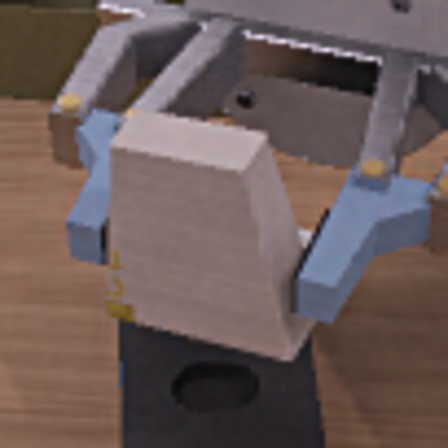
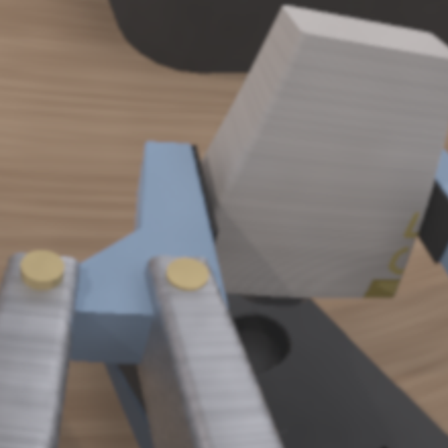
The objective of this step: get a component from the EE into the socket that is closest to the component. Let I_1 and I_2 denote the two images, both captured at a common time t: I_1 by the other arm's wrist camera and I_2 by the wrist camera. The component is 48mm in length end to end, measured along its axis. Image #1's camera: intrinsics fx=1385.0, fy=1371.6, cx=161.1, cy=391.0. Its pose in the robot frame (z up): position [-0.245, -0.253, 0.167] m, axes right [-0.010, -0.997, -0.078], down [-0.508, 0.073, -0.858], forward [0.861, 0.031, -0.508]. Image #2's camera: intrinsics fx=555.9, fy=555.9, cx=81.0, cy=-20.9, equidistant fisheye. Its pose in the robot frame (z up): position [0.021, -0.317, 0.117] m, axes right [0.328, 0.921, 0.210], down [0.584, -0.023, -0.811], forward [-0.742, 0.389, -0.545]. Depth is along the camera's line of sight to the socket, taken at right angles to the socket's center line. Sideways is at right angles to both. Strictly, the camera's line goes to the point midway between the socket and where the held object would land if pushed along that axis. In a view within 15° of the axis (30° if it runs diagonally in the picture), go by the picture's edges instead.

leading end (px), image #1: [216, 328]
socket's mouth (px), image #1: [215, 385]
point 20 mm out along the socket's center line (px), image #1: [211, 320]
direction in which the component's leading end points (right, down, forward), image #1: [0.13, 0.66, 0.73]
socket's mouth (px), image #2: [248, 343]
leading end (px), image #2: [271, 283]
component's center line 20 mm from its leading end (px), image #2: [312, 196]
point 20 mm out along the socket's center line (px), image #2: [279, 276]
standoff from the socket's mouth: 18 mm
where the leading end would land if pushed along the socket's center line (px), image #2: [243, 343]
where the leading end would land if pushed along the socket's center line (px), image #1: [219, 386]
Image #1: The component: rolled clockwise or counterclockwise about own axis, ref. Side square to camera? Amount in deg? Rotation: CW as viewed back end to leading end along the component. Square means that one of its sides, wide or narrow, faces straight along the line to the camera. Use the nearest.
31° clockwise
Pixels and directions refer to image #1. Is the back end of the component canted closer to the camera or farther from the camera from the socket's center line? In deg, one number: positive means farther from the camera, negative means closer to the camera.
+1
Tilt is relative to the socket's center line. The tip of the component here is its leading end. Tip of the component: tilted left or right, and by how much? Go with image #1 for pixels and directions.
Right by 4°
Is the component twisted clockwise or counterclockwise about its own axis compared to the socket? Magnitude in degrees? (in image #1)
28° clockwise
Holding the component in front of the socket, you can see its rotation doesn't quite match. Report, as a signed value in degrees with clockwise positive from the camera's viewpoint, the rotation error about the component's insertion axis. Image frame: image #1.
+28 degrees
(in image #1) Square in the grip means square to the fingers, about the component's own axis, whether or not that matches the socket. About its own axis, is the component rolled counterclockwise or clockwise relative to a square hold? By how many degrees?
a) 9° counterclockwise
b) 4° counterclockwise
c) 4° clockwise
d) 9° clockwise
c
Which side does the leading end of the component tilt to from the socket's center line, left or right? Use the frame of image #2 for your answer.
left
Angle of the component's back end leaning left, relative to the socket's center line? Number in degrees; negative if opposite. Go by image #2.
-3
